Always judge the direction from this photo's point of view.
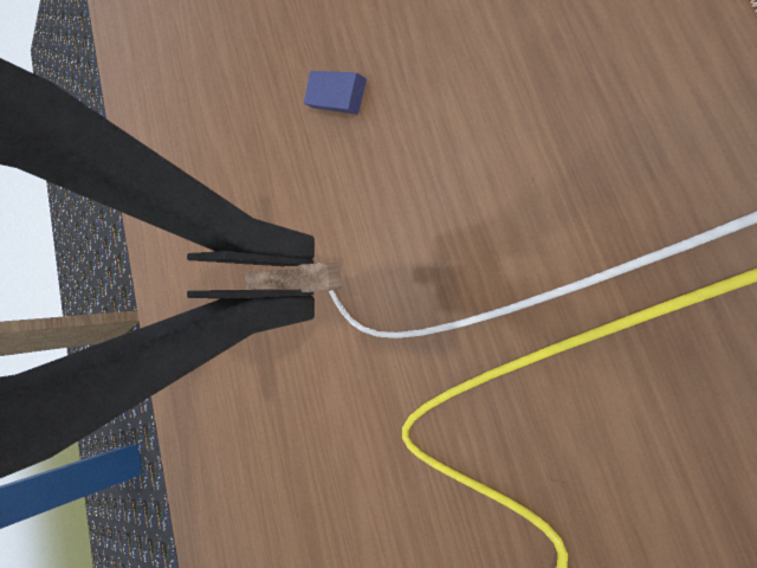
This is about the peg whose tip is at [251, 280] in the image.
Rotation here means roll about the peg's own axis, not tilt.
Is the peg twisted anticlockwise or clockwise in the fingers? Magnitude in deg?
Anticlockwise, 5°
